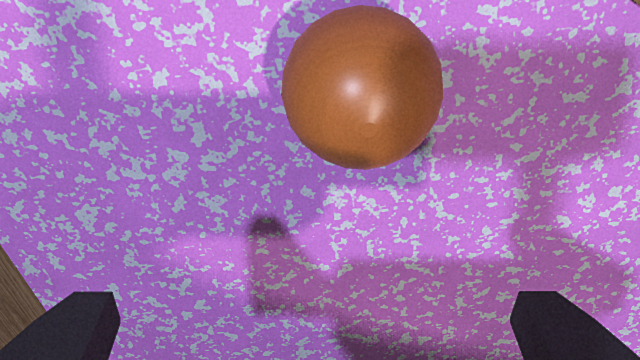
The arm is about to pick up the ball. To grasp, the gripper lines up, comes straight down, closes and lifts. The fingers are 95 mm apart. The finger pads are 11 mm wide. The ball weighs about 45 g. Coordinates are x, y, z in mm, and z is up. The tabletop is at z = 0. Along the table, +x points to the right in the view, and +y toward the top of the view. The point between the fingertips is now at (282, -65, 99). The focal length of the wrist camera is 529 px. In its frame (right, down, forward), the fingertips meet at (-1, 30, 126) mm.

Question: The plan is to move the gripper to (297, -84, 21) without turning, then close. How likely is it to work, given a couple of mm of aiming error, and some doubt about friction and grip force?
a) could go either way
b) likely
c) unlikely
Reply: c

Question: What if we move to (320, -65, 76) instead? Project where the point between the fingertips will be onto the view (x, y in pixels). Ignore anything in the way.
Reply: (455, 238)

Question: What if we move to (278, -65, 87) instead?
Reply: (302, 267)

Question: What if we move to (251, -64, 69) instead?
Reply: (208, 220)

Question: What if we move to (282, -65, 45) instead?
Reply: (314, 173)

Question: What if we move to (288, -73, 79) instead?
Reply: (340, 266)
